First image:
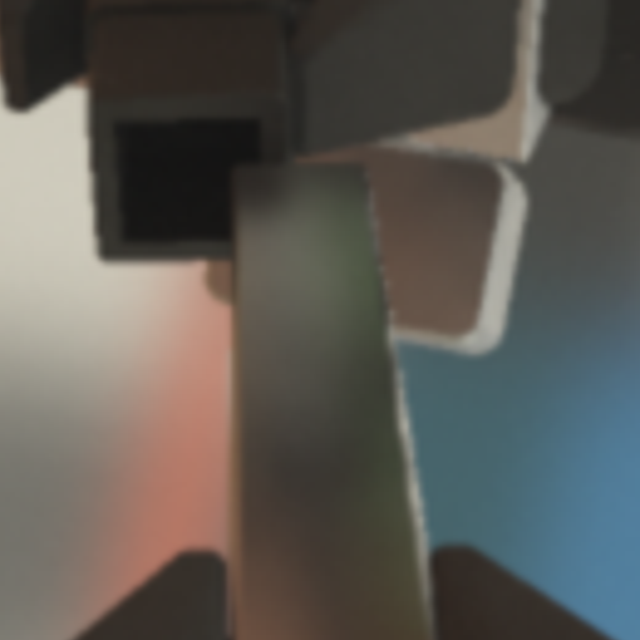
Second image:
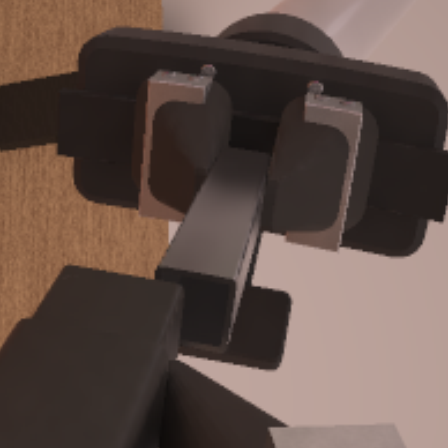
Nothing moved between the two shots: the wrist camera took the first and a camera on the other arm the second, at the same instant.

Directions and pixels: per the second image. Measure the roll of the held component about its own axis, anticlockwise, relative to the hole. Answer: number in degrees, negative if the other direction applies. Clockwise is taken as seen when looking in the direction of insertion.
0
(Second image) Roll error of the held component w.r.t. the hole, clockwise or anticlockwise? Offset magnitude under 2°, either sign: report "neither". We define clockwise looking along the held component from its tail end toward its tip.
neither
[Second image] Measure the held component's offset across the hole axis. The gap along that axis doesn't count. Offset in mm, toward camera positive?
6.3 mm
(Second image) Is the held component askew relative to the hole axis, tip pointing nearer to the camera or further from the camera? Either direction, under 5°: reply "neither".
Nearer
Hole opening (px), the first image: (189, 181)
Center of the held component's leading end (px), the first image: (299, 225)
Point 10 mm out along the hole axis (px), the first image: (188, 228)
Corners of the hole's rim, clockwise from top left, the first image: (113, 121), (261, 117), (262, 240), (121, 244)
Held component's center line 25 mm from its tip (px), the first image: (307, 326)
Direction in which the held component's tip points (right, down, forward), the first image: [0.00, -0.61, 0.79]
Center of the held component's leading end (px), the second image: (191, 310)
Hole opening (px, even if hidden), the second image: (120, 325)
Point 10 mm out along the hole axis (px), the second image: (132, 298)
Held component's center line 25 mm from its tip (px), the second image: (209, 263)
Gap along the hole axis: 4.3 mm
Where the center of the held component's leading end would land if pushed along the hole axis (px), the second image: (187, 322)
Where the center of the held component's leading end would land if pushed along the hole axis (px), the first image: (298, 204)
